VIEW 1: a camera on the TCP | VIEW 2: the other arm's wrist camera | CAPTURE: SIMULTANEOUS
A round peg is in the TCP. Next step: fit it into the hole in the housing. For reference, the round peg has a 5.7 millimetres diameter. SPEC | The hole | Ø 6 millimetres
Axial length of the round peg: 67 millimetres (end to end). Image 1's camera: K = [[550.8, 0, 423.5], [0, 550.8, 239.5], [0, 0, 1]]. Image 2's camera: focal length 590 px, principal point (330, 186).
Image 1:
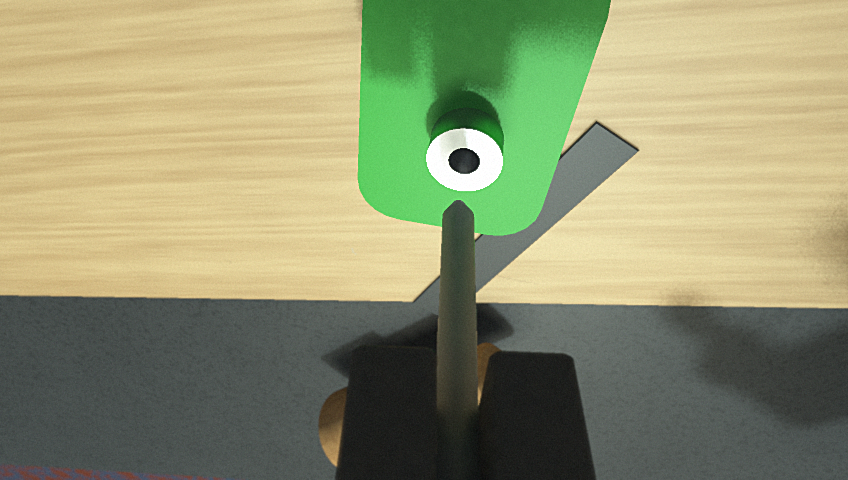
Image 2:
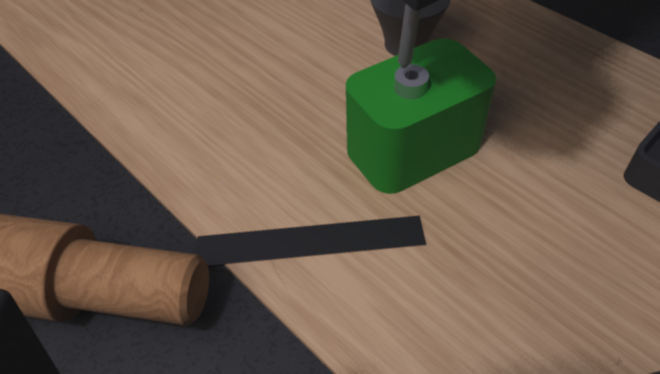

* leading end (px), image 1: (458, 204)
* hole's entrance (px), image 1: (464, 161)
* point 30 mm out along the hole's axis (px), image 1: (447, 281)
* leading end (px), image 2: (403, 66)
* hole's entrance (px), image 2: (411, 75)
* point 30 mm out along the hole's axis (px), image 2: (417, 14)
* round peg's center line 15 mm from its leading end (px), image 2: (408, 37)
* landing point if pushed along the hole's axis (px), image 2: (402, 79)
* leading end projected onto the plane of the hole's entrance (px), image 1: (461, 181)
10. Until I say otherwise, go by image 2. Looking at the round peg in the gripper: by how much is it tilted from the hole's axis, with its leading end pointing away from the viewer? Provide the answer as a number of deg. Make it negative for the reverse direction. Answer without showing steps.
4
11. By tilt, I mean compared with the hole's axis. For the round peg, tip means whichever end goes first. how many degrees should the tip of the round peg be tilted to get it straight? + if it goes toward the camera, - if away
+4°
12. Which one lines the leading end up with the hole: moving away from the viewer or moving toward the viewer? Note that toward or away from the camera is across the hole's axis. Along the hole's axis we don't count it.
away
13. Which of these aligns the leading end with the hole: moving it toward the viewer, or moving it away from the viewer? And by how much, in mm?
3 mm away
